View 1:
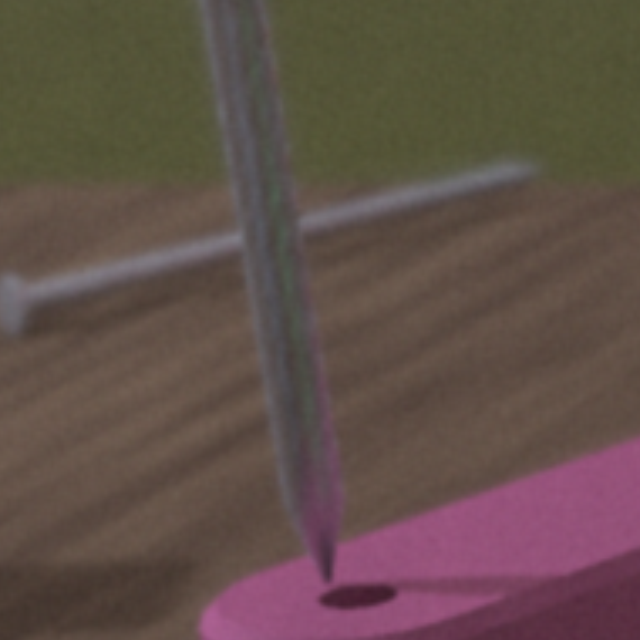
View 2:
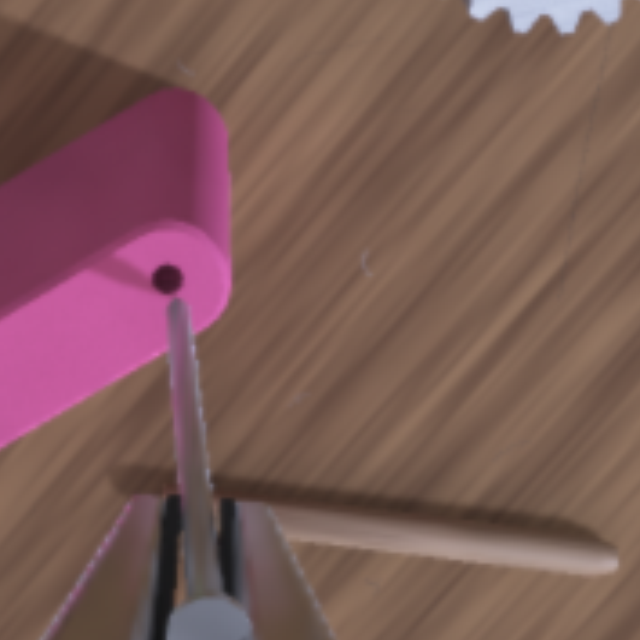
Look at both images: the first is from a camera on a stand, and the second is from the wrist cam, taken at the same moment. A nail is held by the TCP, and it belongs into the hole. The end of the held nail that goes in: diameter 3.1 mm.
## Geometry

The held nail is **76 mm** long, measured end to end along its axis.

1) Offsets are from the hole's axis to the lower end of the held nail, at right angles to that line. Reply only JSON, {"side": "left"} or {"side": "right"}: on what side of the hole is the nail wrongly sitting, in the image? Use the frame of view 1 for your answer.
{"side": "left"}
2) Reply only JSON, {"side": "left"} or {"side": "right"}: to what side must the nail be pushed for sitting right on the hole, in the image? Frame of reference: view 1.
{"side": "right"}
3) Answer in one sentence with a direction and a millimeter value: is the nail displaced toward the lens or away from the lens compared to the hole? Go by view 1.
It is displaced 2.3 mm away from the lens.
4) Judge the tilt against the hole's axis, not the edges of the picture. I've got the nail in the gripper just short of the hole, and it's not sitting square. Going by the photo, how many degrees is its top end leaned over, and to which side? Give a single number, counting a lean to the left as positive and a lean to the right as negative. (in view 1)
2.3°
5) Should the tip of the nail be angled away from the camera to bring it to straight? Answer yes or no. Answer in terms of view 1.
no
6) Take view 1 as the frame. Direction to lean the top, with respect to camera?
Away from the camera.
